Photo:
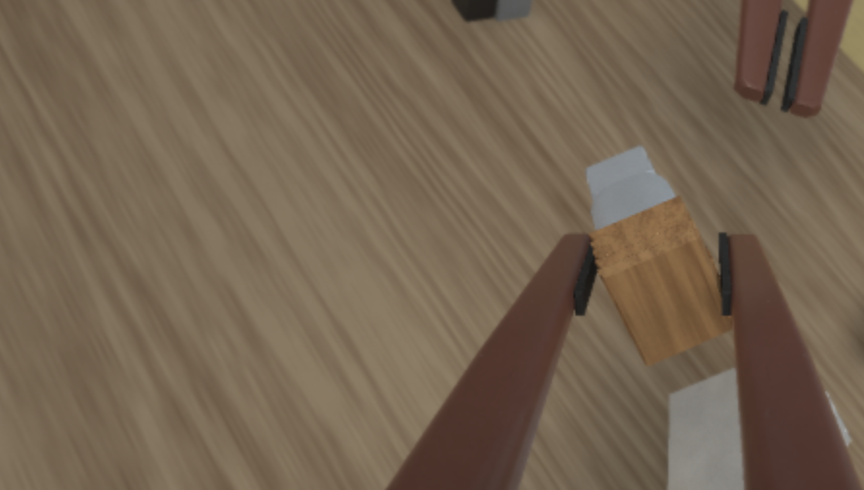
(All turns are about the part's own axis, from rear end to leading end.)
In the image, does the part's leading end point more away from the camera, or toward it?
away

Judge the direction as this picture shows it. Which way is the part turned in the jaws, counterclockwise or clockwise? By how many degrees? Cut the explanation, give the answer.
counterclockwise, 19°
